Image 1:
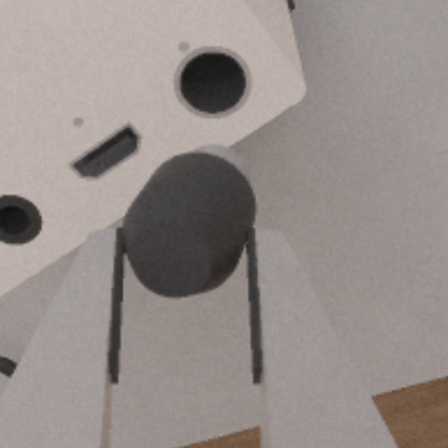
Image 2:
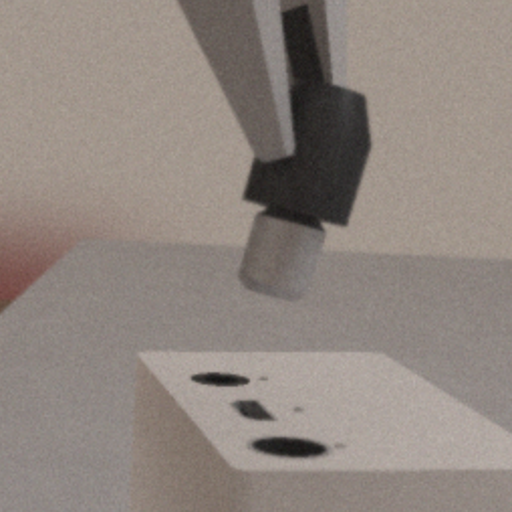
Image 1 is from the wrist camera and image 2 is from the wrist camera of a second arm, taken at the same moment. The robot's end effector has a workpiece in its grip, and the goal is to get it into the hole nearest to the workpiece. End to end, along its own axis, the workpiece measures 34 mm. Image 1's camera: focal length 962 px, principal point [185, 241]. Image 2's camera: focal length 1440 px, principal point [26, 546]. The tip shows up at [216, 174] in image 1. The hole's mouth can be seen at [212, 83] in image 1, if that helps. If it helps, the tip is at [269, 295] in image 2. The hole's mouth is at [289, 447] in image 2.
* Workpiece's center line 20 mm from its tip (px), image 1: [191, 220]
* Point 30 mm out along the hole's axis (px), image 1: [214, 158]
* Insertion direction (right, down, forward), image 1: [0.01, -0.55, 0.84]
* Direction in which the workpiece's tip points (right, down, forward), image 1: [0.22, -0.41, 0.88]
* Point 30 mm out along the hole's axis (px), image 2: [304, 272]
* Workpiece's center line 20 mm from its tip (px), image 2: [304, 176]
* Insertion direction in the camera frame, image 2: [-0.03, 0.94, 0.33]
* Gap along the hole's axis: 25.6 mm
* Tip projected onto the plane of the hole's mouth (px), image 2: [257, 442]
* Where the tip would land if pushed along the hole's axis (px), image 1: [214, 110]

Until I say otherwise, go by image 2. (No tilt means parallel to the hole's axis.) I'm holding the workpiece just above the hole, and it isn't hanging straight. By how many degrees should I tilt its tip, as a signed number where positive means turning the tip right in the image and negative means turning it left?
11.8°

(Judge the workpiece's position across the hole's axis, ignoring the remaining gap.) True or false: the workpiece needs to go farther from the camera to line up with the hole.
False

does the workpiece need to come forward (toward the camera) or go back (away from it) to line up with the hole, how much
forward, 1.5 mm

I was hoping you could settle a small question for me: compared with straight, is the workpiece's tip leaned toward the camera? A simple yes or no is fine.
Yes

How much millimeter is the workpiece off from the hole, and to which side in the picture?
5.4 mm to the left

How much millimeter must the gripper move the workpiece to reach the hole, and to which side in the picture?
5.4 mm to the right

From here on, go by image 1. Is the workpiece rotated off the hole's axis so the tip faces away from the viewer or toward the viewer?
Away

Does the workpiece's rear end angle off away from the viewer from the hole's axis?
No
